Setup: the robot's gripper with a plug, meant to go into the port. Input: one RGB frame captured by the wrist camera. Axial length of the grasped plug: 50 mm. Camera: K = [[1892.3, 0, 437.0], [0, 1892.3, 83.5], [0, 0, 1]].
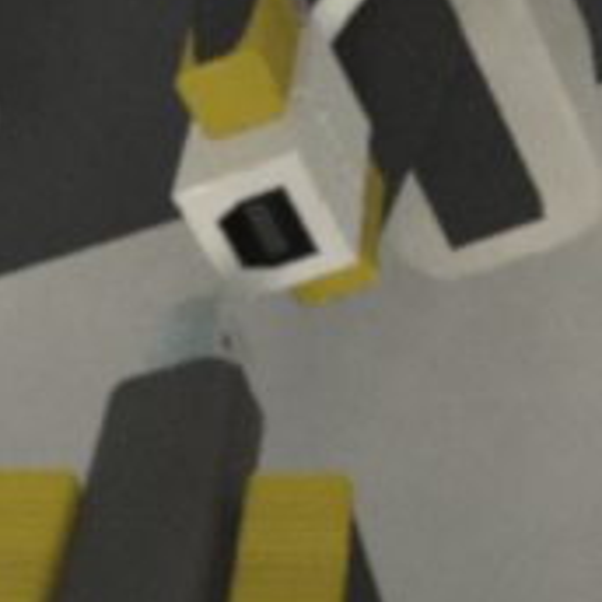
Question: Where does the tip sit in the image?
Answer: (203, 332)

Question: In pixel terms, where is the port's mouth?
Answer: (265, 232)

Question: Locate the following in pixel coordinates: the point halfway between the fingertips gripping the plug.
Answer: (166, 514)

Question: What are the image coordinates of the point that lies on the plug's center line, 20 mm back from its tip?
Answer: (175, 466)

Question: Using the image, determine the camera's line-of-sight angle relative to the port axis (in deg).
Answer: 34°

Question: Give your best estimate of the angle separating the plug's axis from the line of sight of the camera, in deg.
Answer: 35°

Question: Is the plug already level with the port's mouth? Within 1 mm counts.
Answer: No

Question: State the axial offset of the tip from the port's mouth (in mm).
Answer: 20 mm

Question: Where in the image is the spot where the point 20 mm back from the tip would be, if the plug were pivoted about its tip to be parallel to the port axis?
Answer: (175, 472)

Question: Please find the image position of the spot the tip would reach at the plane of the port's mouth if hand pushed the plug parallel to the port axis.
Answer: (227, 214)

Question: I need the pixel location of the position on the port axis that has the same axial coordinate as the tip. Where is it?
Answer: (245, 350)

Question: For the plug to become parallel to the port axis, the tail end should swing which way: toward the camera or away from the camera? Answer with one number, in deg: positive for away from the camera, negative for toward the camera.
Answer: +2

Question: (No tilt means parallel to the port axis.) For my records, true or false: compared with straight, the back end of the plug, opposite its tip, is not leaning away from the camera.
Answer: True

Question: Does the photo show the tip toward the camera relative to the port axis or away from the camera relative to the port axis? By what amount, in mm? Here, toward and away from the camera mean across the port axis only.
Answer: Toward, 1 mm

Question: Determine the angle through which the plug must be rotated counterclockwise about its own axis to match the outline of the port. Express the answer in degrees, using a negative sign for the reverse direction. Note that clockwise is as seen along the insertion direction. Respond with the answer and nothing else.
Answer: +4

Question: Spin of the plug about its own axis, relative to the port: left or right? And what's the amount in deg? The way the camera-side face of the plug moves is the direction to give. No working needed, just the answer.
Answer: Right, 4°
